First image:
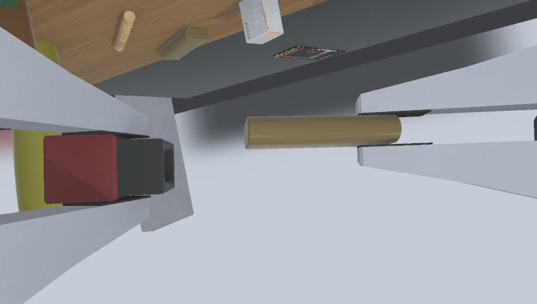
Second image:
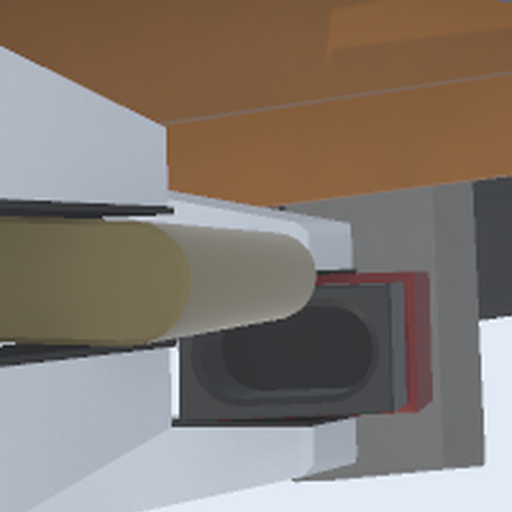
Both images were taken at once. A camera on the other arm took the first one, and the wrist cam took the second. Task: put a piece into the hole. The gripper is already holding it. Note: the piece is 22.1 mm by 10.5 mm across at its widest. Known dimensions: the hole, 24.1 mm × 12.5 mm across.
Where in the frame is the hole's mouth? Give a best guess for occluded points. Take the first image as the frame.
(169, 165)
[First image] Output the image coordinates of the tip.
(246, 133)
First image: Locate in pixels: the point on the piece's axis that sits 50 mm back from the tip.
(374, 131)
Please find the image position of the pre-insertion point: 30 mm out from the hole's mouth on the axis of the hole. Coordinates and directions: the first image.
(251, 163)
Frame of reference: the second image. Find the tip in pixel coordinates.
(225, 274)
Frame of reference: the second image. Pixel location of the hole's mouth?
(285, 352)
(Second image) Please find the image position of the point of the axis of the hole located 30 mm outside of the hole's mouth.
(231, 367)
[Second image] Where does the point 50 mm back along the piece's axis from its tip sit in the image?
(79, 280)
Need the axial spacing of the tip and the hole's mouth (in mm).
28.2 mm
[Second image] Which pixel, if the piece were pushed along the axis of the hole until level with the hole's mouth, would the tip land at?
(276, 272)
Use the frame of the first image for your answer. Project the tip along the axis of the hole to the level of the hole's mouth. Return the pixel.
(168, 135)
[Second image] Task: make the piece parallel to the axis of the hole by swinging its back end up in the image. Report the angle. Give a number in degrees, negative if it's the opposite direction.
0.1
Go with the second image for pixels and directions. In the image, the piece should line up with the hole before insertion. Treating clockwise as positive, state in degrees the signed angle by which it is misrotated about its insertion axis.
+3.8°
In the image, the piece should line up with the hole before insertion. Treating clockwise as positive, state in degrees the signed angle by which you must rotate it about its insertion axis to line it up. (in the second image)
-3.8°
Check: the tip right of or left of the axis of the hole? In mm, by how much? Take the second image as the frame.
left, 1.4 mm
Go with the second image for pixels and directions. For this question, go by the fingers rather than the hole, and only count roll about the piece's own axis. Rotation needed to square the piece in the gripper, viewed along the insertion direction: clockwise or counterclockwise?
Counterclockwise
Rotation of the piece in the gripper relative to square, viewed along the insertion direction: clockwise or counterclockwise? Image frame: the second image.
Clockwise
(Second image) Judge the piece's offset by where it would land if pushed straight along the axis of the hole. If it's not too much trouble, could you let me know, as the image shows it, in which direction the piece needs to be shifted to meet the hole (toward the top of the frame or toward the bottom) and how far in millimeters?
Toward the bottom of the frame, 11.1 mm
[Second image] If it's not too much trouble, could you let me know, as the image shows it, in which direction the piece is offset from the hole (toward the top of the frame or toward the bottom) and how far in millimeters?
Toward the top of the frame, 11.1 mm
